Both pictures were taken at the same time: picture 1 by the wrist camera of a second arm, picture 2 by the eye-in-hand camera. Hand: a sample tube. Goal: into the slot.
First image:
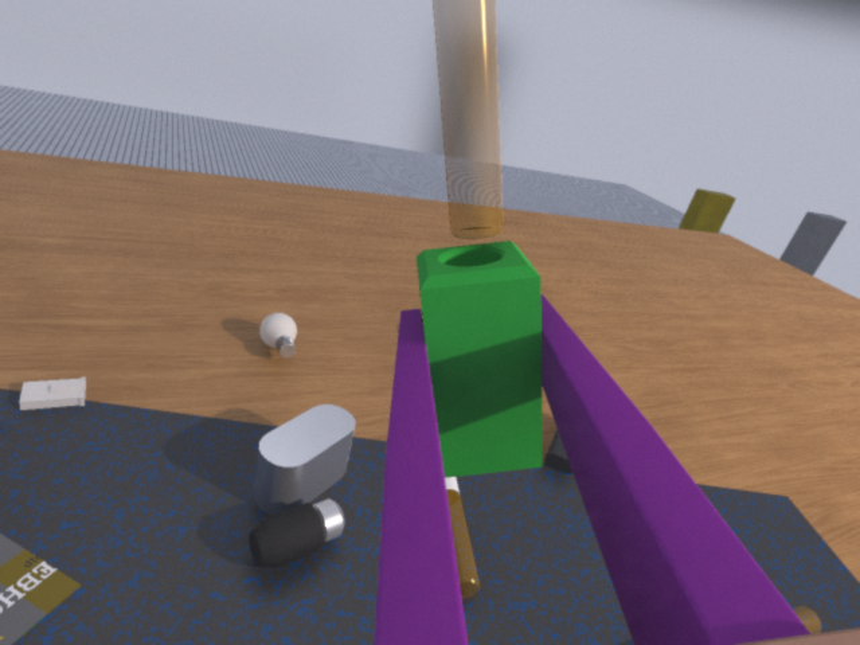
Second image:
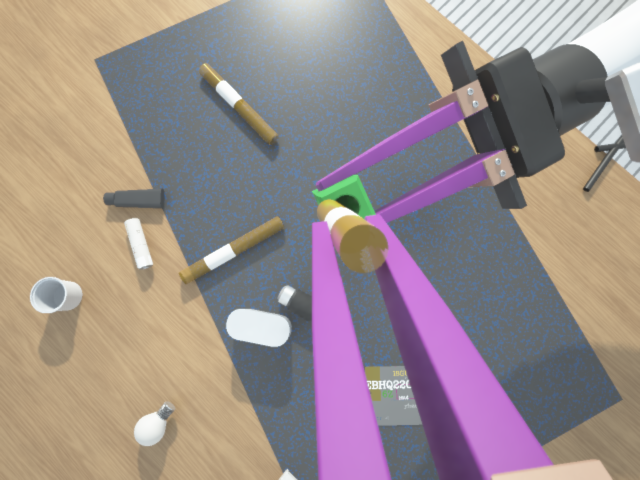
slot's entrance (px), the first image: [471, 255]
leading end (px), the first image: [476, 232]
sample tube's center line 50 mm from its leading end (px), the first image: [464, 17]
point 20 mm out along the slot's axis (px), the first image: [466, 174]
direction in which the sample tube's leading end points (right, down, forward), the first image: [0.09, 0.91, 0.41]
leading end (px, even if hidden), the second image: [329, 212]
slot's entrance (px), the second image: [346, 208]
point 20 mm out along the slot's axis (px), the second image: [351, 211]
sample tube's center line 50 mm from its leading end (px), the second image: [339, 222]
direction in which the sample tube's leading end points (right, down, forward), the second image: [-0.06, -0.17, 0.98]
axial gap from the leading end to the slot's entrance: 3 mm
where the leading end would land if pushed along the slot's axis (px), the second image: [328, 211]
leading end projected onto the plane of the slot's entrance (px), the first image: [477, 244]
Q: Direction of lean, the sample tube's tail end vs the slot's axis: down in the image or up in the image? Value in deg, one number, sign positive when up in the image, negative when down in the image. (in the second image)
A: 0
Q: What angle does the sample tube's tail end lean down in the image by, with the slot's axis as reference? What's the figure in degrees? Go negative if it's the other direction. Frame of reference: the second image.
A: 0
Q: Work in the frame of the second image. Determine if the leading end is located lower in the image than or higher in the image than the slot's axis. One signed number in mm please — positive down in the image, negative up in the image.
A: 2
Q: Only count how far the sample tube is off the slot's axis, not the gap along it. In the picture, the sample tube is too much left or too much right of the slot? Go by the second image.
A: Too much left
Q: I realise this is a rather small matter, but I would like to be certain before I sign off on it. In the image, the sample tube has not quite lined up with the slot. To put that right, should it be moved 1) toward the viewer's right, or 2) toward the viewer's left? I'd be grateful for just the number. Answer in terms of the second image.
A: 1
